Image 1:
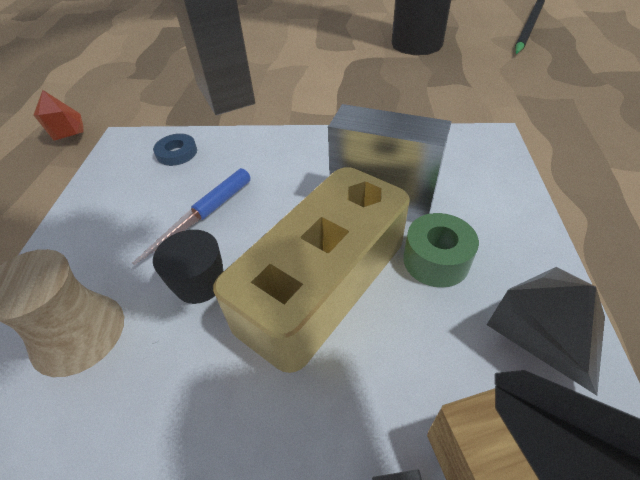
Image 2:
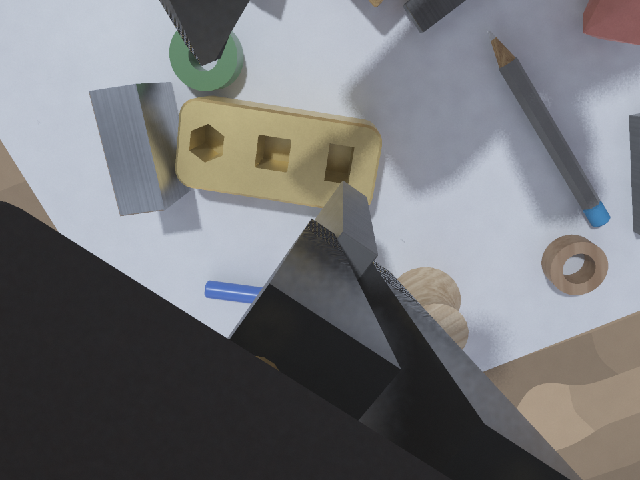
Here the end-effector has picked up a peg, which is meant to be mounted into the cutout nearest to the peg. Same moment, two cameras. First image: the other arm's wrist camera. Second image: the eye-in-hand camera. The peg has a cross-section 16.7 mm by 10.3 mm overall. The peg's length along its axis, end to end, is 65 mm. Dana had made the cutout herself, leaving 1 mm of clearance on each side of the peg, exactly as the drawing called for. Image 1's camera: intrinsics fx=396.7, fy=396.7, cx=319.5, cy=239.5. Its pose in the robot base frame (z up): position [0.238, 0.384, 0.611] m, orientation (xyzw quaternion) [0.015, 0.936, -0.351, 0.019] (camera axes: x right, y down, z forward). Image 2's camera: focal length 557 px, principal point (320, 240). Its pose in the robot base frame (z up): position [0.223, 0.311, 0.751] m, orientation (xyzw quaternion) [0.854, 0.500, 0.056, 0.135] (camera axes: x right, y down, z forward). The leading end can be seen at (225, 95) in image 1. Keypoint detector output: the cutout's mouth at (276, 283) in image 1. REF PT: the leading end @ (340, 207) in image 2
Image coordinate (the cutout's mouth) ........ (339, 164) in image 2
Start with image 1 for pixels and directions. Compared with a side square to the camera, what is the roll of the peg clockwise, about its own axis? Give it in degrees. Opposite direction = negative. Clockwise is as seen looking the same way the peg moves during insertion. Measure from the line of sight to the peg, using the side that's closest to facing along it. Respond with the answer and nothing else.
-11
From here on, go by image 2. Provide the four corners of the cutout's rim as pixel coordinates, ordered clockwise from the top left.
(329, 143), (354, 147), (348, 184), (324, 180)
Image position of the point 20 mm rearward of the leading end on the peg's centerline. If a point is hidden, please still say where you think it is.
(340, 222)
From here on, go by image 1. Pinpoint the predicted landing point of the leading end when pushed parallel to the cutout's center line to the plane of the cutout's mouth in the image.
(271, 283)
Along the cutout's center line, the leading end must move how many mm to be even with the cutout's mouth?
84 mm
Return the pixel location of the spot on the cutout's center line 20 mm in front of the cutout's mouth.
(270, 252)
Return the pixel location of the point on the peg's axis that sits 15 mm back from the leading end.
(210, 34)
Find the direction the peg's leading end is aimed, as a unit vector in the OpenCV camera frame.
[0.05, 0.66, 0.75]
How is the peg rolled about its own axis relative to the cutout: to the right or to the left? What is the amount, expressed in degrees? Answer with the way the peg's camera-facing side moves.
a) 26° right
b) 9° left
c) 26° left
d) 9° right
c
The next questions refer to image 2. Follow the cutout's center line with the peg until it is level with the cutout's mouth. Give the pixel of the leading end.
(341, 168)
